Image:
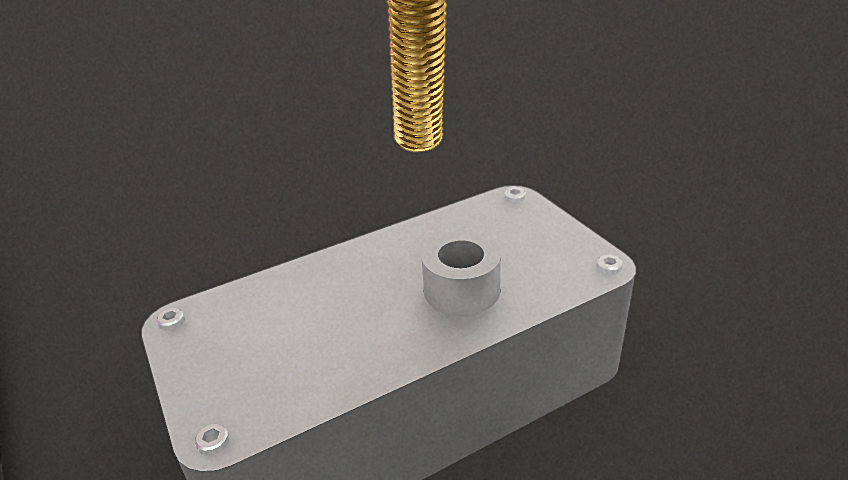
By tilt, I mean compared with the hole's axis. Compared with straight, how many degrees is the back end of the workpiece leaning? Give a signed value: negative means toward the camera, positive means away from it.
-14°
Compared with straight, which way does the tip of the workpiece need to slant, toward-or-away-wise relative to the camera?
Toward the camera
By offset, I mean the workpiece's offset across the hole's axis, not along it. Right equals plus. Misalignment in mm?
-6.5 mm
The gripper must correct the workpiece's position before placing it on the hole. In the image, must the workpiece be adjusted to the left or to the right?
To the right
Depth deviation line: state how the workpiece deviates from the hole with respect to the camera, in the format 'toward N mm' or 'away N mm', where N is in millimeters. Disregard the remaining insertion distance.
away 1.3 mm
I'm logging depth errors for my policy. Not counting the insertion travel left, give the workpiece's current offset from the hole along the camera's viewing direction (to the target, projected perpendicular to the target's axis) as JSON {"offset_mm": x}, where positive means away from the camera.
{"offset_mm": 1.3}
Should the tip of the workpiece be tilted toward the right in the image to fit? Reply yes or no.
yes
